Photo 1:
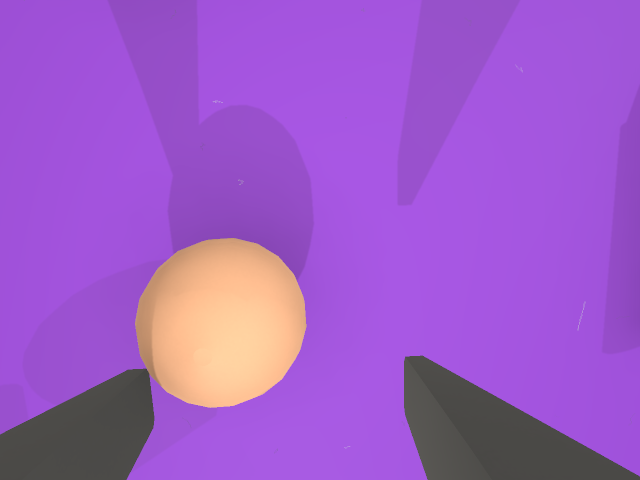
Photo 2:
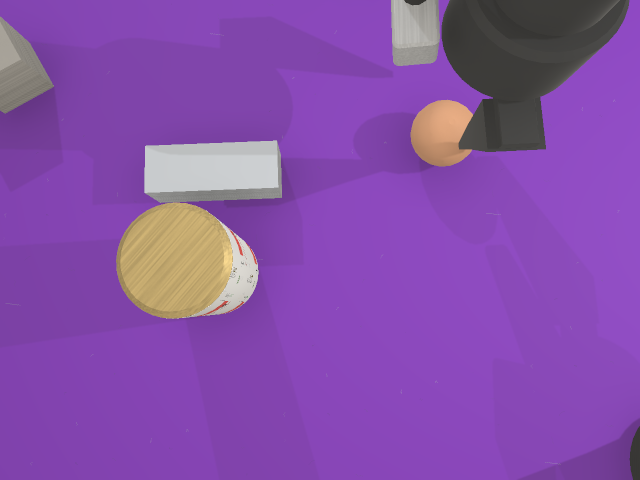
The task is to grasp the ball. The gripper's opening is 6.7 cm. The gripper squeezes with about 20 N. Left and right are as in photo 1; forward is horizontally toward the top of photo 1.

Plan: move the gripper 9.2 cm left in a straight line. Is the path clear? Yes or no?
No
